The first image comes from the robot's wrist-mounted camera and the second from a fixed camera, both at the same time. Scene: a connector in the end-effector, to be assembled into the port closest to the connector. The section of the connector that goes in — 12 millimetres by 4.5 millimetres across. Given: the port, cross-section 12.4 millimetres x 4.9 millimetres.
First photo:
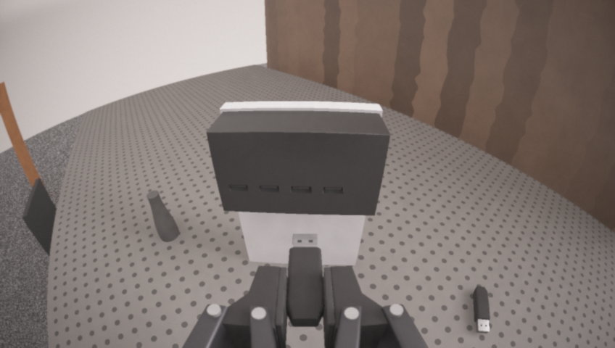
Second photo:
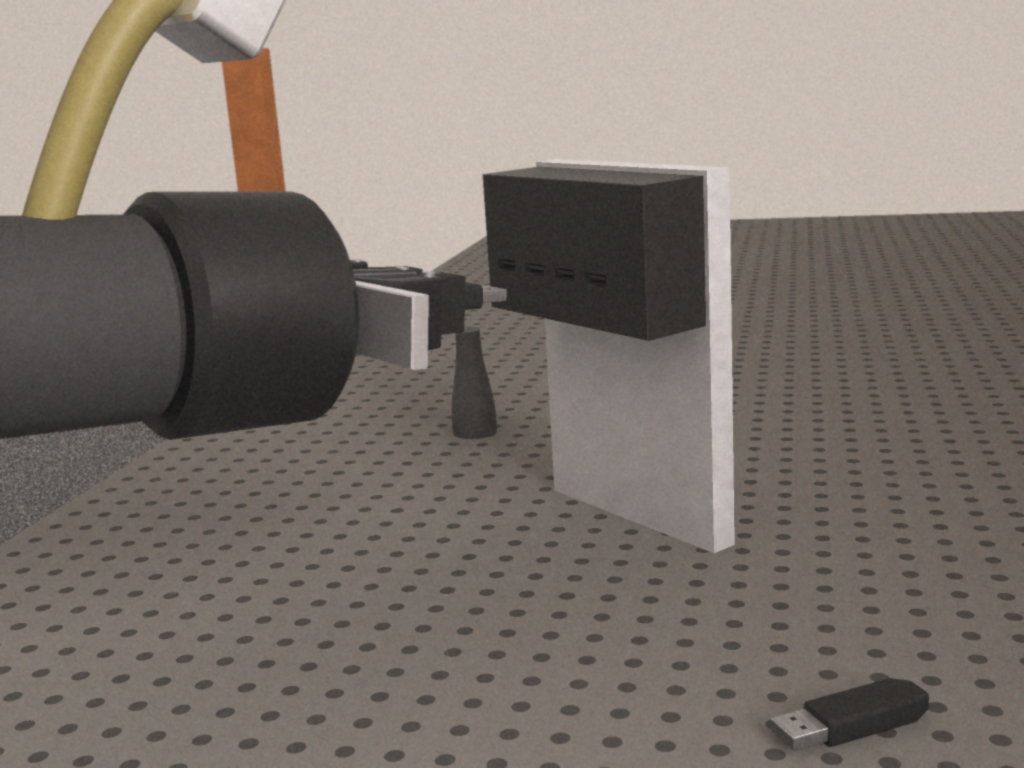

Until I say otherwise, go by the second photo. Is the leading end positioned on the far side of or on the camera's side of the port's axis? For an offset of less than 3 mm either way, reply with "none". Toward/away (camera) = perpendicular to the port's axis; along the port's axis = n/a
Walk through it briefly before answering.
The second photo: leading end at (496, 293), port at (564, 274)
The first photo: leading end at (305, 236), port at (300, 189)
Let g be the gap along the axis, d the offset away from the second photo's camera, and s the offset downward in the second photo
s ≈ 1.8 mm
In the second photo it looks 26.5 mm out along the axis: 0.79 g + 0.62 d = 26.5
In the first photo it looks 4.2 mm across the axis (right is positive): -0.95 d + 0.32 s = 4.2
Solving: g = 36.5 mm, d = -3.8 mm
Answer: Camera's side
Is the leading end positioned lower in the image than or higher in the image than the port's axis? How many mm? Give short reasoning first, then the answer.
Leading end at (496, 293), port at (564, 274)
Gap along the axis ≈ 36.8 mm
Pushed straight in, it lands at (570, 277)
Its miss has a component of 4.4 px down in the image
Scale that way ≈ 2.5 px/mm
Offset = 4.4 / 2.5 = 1.8 mm
Answer: 1.8 mm lower
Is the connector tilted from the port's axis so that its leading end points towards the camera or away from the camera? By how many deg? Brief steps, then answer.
If it were straight, the connector would be seen about 55° from end-on
It's seen about 51° from end-on
Its tail end leans 55 - 51 = 4° towards the camera, so its leading end points away from the camera
Answer: 4 degrees away
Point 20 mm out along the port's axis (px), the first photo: (298, 212)
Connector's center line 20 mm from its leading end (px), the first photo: (305, 266)
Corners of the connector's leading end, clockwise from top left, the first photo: (292, 233), (317, 233), (317, 240), (293, 240)
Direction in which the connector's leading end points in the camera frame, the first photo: [0.00, -0.48, 0.88]
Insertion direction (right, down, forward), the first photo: [0.05, -0.58, 0.81]
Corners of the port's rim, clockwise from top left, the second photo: (553, 267), (573, 270), (574, 282), (554, 279)
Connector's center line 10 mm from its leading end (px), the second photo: (476, 294)
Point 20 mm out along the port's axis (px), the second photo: (524, 282)
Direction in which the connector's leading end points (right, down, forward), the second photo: [0.77, -0.10, 0.63]
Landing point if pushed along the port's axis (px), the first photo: (307, 191)
